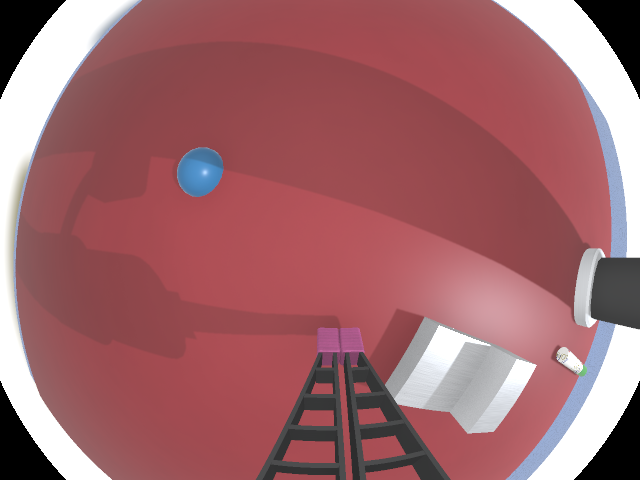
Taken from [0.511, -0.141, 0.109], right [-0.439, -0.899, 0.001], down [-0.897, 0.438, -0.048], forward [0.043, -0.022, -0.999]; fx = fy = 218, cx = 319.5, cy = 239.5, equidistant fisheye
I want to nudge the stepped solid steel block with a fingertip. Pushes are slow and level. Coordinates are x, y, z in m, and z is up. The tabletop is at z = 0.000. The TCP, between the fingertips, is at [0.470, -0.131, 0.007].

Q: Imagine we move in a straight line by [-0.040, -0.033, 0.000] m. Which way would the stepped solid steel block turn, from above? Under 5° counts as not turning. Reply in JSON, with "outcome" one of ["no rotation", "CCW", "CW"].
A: {"outcome": "no rotation"}

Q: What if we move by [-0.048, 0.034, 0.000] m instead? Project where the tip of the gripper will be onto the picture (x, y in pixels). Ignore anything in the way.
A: [319, 419]
